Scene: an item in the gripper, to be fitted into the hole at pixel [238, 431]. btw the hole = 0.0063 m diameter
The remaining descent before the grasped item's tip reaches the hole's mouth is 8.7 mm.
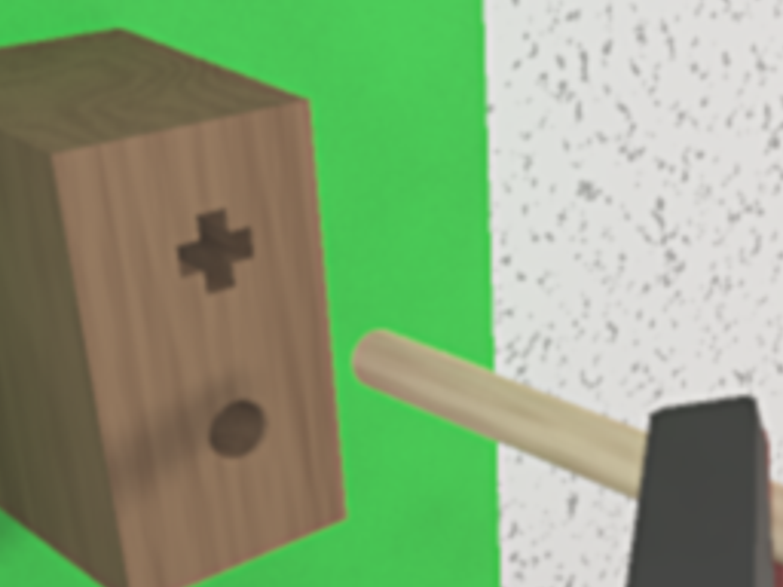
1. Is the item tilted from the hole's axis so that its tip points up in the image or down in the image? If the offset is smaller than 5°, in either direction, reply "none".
none
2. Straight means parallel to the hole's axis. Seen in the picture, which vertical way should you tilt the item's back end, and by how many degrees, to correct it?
Down, 3°
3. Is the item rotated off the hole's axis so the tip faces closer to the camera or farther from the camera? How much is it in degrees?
Farther, 5°
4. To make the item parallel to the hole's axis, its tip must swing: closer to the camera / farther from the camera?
Closer
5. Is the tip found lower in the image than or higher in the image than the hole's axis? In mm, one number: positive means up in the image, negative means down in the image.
13
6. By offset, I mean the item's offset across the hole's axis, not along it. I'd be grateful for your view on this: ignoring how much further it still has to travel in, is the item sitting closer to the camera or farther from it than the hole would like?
farther
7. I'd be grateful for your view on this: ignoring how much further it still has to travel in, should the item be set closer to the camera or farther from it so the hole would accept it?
closer
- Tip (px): [377, 358]
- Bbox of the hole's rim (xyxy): [211, 402, 265, 460]
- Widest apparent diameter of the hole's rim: 62 px
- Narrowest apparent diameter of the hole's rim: 49 px
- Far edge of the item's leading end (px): [397, 370]
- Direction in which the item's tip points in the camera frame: [-0.72, -0.31, 0.62]
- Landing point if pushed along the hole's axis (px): [324, 331]
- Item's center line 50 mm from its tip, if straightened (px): [749, 550]
